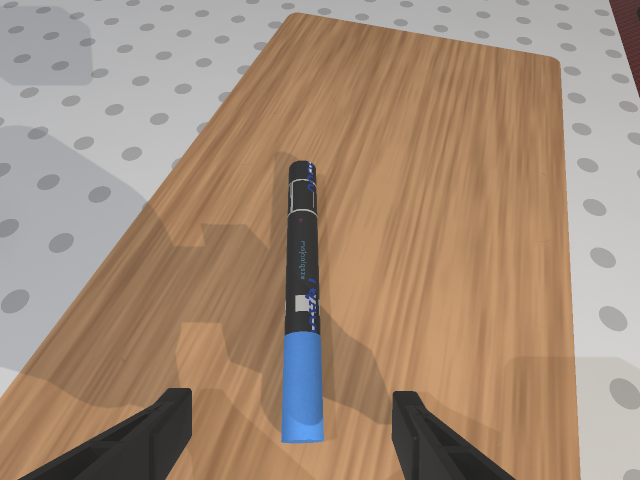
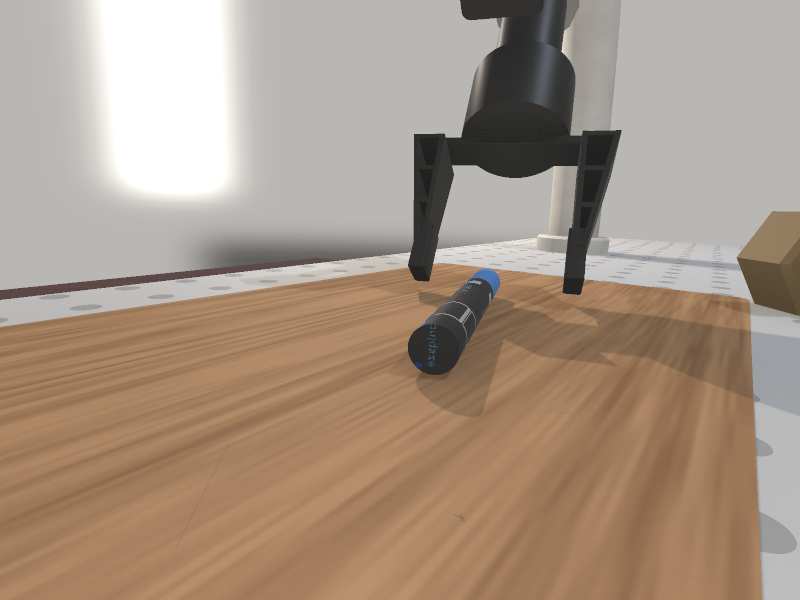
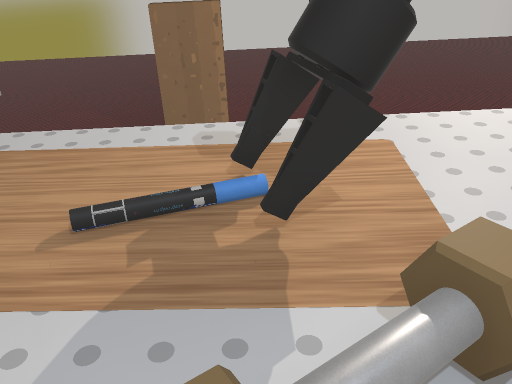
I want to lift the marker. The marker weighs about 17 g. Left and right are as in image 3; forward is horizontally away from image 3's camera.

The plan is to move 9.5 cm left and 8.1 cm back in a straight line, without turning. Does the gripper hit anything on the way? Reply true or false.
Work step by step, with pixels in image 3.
Path of the gripper's tip: (255, 184) to (95, 253)
Height above the table: 1.1 cm to 1.1 cm
After 7.0 cm, a finger hits the marker at (180, 195).
Answer: true
